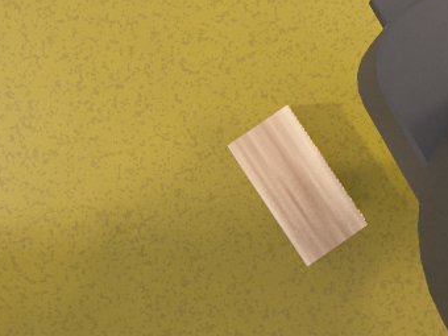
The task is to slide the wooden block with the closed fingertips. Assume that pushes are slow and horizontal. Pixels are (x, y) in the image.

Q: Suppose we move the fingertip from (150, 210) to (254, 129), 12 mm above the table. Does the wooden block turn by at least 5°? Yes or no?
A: Yes
